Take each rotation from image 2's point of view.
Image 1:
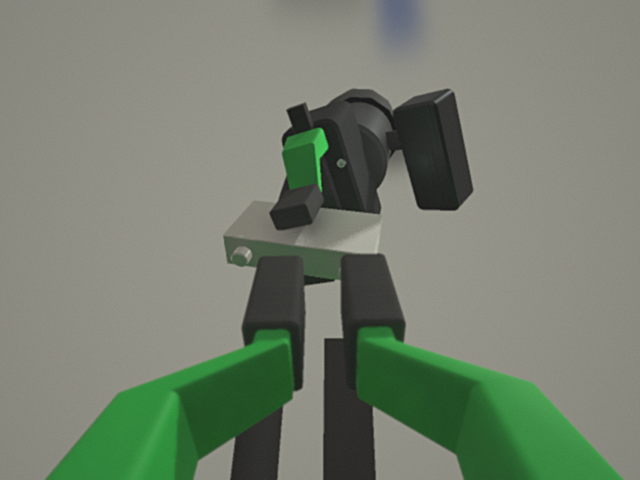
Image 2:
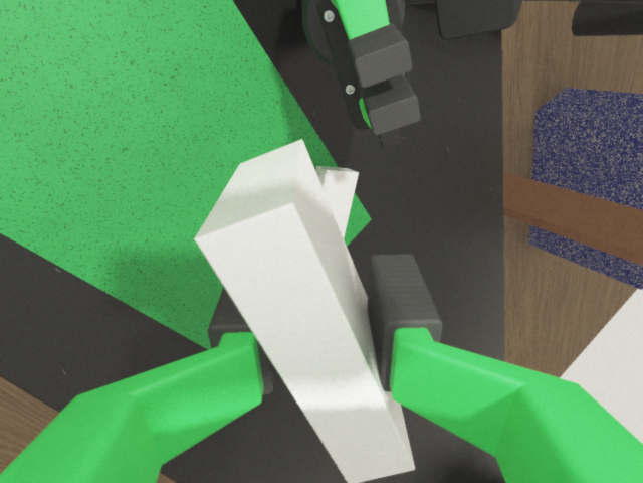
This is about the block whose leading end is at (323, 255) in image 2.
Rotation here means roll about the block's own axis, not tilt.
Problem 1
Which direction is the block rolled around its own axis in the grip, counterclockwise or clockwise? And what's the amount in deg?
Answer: 20° counterclockwise
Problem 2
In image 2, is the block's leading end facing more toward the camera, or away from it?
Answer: Away
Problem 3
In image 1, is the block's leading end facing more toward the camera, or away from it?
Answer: Toward
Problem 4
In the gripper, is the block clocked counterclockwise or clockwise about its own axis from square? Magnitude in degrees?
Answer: 20° counterclockwise
